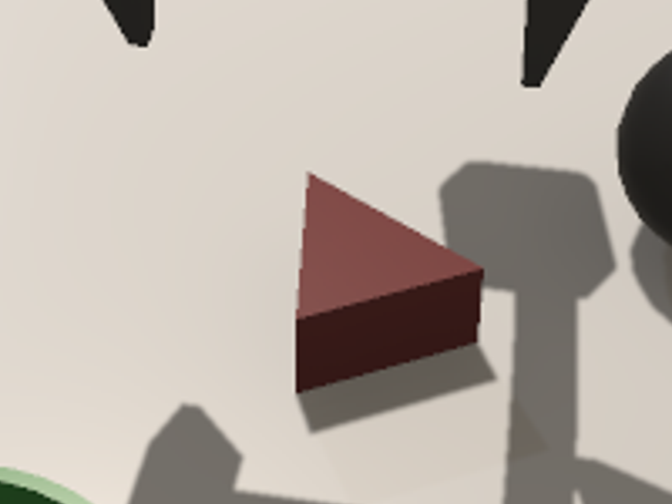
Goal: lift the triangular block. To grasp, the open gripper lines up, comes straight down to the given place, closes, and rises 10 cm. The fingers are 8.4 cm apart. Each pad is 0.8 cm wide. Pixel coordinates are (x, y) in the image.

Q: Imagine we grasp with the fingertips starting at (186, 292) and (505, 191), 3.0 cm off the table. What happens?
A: The fingers miss it, and close on air.
